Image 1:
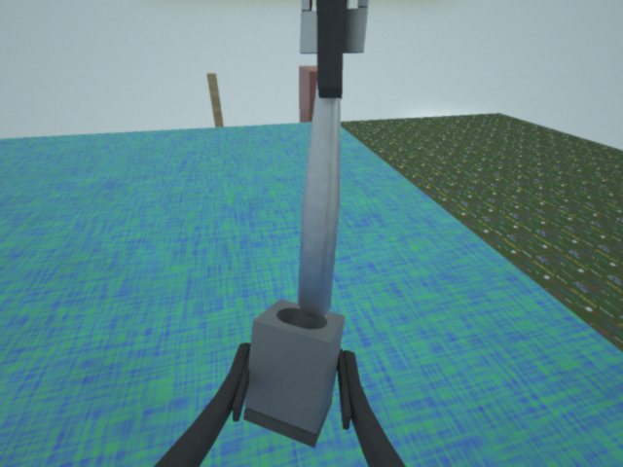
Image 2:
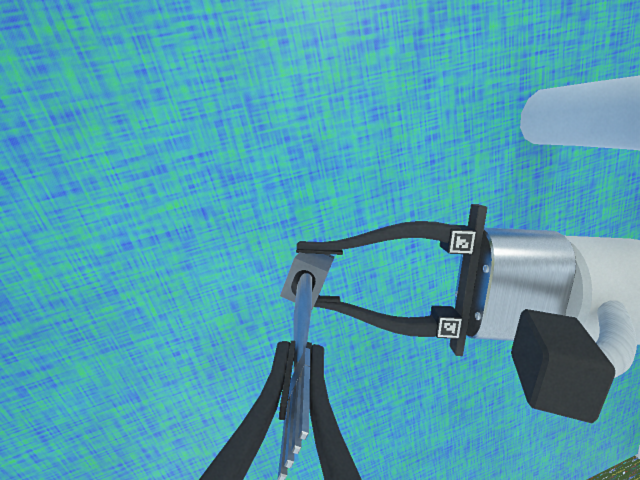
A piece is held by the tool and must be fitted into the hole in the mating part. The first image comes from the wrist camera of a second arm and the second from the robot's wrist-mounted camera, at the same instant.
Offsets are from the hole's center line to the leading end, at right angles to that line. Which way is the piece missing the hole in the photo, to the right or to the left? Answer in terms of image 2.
It's missing it to the right.
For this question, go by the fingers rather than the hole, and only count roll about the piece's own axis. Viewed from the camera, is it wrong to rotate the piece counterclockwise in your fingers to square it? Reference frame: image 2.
No
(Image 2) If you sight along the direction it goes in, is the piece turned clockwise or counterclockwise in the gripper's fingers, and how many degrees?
Clockwise, 16 degrees
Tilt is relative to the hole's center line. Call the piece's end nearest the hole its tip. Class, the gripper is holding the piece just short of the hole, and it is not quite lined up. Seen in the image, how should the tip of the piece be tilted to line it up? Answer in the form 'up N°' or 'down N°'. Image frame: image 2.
down 4°
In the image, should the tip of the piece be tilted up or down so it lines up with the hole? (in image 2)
down
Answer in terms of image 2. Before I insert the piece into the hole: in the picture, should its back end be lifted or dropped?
Lifted
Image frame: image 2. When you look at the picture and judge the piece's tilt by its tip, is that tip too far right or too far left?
The tip is too far left.
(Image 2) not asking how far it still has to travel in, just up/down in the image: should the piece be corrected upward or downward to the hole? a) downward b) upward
a
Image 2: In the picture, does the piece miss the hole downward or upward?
It misses upward in the picture.
